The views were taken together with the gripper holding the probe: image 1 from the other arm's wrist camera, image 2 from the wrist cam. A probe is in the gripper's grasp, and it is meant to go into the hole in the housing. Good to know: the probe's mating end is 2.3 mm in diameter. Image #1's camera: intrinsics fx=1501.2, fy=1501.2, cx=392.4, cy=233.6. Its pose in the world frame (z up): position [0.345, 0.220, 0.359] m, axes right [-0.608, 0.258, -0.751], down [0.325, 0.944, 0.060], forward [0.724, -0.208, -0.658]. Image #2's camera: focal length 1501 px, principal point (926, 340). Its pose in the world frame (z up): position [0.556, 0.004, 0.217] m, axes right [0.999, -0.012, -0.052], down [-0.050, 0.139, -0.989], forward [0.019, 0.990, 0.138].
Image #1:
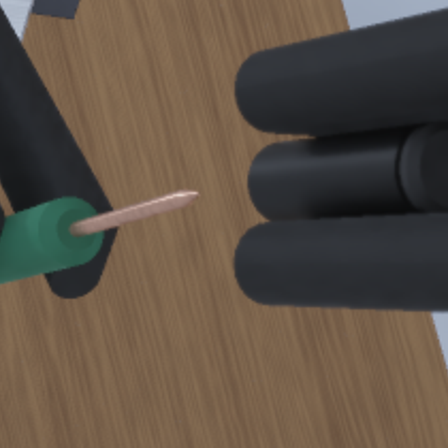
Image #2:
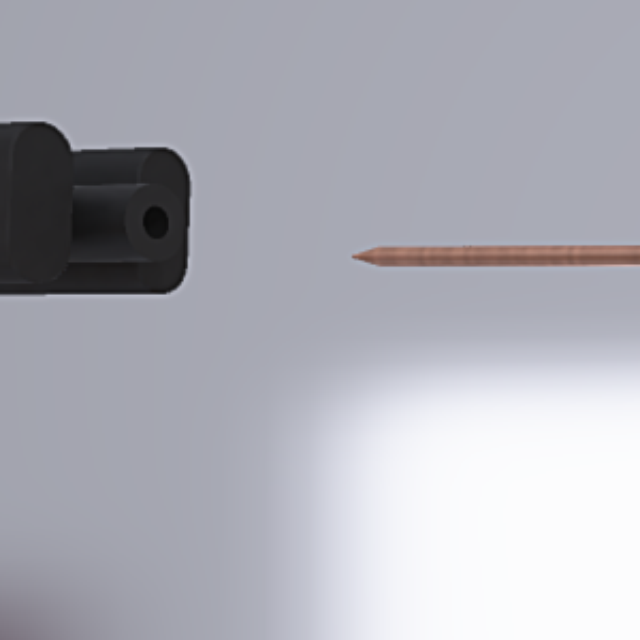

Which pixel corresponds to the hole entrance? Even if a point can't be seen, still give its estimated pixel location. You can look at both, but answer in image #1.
(283, 183)

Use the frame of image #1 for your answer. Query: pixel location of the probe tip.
(198, 194)

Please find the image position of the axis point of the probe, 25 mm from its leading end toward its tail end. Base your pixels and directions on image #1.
(113, 218)

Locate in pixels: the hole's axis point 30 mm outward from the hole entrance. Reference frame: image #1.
(159, 194)

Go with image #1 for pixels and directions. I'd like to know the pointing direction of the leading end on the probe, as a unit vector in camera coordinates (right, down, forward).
[0.58, -0.12, -0.81]

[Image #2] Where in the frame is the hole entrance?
(156, 222)

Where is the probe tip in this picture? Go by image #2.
(352, 256)

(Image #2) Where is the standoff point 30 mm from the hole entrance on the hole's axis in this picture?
(372, 217)

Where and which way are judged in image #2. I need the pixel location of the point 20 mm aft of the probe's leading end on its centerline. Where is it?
(518, 256)

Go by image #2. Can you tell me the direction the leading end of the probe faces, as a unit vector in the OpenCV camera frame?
[-0.98, -0.01, 0.20]

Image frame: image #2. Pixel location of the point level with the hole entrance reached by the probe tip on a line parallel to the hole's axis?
(154, 259)

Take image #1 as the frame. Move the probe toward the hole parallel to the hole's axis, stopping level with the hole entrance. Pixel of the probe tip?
(316, 184)

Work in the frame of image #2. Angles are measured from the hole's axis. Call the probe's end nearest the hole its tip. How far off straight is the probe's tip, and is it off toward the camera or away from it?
6°, toward the camera

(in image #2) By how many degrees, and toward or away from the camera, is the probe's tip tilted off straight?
6 degrees, toward the camera.

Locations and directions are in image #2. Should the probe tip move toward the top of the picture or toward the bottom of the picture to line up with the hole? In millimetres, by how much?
4.3 mm up

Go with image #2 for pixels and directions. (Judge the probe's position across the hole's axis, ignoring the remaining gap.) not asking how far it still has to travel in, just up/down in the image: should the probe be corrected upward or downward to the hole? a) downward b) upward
b

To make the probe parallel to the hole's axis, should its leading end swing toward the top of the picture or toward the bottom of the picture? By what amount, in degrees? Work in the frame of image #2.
1° down

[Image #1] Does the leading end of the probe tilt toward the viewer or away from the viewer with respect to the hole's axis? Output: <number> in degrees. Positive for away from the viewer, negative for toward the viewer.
1

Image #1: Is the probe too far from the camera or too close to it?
Too far from the camera, by 4.3 mm.
